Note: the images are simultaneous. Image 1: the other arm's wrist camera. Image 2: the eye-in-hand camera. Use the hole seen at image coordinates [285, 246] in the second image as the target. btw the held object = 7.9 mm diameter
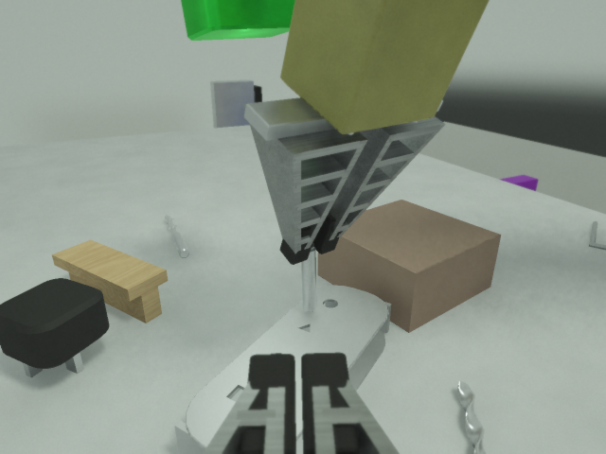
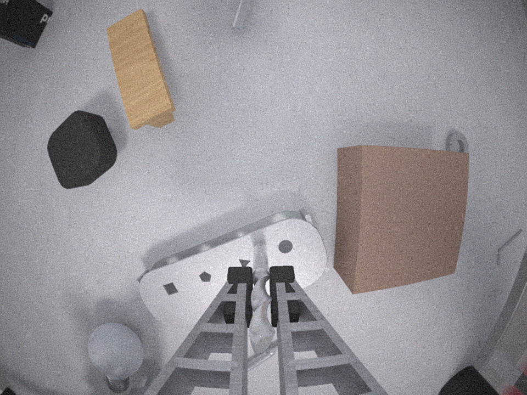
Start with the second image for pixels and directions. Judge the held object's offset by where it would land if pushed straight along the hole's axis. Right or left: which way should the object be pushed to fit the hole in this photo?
It should be pushed to the right.
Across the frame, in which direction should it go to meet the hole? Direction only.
right
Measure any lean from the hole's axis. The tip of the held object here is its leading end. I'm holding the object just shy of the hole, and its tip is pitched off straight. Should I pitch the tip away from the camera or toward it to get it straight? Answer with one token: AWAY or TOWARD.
TOWARD
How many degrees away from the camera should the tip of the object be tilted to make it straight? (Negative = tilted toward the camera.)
-2°
